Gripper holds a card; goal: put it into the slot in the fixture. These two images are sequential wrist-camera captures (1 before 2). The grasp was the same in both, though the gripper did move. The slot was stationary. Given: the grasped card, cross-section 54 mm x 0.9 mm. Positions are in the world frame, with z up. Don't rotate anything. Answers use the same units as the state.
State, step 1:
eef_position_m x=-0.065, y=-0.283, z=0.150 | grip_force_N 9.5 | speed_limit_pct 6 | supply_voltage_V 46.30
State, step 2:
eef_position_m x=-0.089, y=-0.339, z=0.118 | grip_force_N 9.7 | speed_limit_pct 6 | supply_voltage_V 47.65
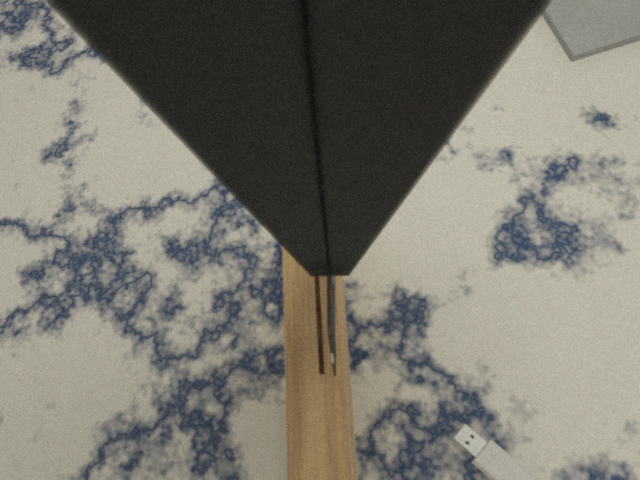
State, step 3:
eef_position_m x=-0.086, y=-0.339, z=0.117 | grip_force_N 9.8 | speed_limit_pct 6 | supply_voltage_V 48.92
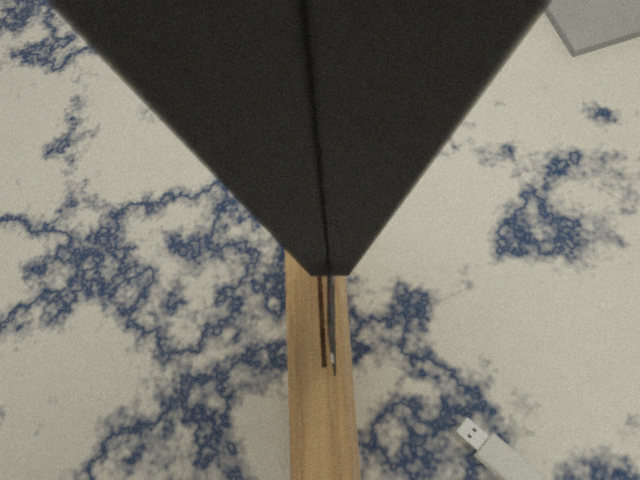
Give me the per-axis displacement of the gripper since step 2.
x=0.003, y=0.000, z=-0.001

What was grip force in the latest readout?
9.8 N

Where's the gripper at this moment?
x=-0.086, y=-0.339, z=0.117

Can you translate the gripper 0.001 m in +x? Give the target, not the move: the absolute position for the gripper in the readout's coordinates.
x=-0.085, y=-0.339, z=0.117
